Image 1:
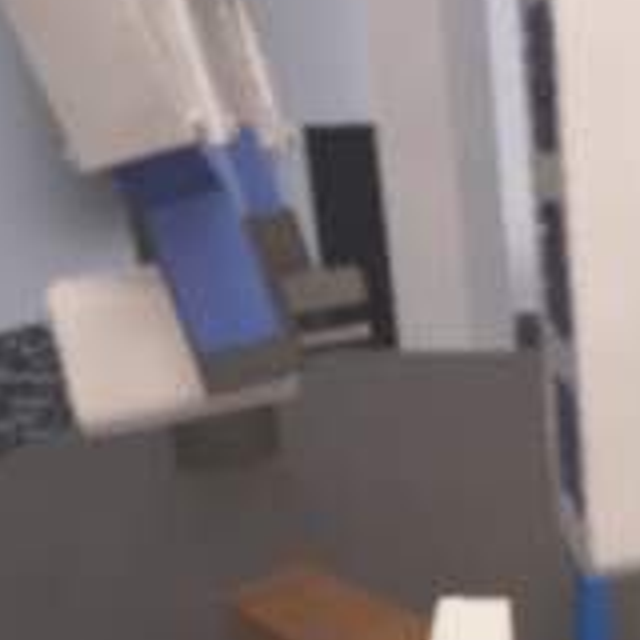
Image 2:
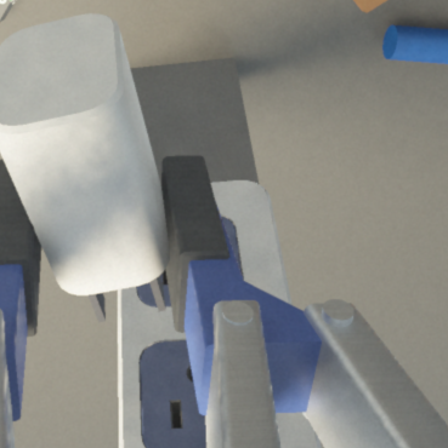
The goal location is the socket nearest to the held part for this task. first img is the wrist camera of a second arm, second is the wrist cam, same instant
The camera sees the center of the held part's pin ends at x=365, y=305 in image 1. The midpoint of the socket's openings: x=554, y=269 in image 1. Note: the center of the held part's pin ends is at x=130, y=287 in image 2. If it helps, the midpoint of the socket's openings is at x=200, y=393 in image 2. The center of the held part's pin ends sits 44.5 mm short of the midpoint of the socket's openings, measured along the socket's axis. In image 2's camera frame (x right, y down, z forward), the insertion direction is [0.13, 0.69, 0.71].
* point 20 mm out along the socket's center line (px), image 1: x=470, y=277
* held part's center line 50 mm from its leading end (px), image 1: x=116, y=351
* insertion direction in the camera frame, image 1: [0.97, -0.11, 0.19]
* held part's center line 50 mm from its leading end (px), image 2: x=67, y=103
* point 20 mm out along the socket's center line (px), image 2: x=196, y=351
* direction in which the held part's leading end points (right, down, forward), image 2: [0.23, 0.72, 0.65]
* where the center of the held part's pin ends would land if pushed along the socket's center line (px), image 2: x=149, y=389
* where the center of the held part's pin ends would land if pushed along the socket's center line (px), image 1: x=566, y=285
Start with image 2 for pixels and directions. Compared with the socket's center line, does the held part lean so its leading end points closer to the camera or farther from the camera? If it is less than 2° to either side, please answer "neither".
closer
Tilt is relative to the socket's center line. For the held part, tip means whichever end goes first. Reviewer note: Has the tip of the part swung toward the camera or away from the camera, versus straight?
The tip has swung 4° toward the camera.
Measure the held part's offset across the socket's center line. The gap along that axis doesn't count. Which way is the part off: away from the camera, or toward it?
away
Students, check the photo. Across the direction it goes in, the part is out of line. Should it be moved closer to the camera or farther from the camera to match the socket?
Closer
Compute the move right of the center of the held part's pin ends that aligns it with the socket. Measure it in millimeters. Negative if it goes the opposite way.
13
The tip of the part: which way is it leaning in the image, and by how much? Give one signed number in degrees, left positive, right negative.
-6°
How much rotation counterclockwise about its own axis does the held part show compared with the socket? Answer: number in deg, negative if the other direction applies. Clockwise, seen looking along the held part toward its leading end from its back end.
3
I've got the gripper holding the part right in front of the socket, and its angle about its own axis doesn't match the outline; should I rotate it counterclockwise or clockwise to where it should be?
Rotate it 3° clockwise.
